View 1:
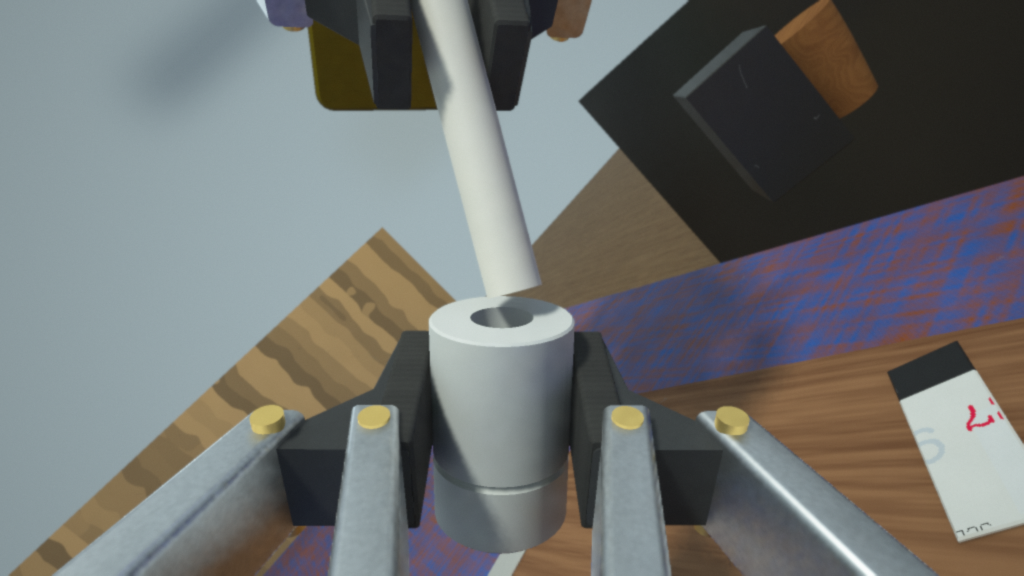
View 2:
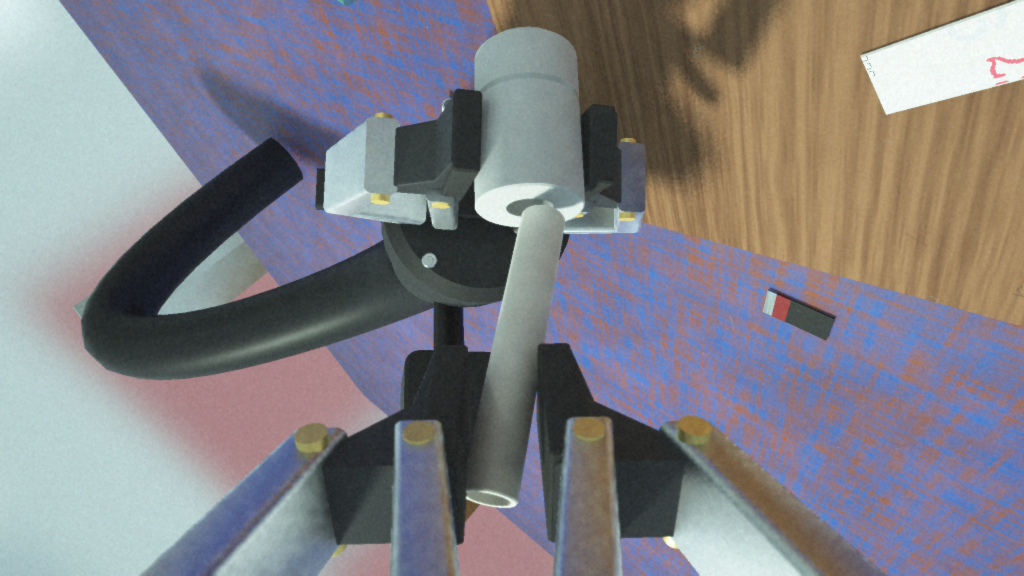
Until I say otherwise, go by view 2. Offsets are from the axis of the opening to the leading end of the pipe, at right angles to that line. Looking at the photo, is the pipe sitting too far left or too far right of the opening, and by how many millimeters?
Too far right, 2.9 mm
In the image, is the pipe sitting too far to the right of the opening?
Yes
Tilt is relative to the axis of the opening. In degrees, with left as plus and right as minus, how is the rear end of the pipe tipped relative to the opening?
+10°
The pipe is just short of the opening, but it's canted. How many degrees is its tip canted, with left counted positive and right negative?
-10°
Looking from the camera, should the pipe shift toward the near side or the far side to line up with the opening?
Far side
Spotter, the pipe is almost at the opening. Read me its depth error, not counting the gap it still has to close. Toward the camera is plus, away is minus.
+2.1 mm
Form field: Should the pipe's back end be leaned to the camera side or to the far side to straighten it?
The back end should be leaned 19° to the far side.
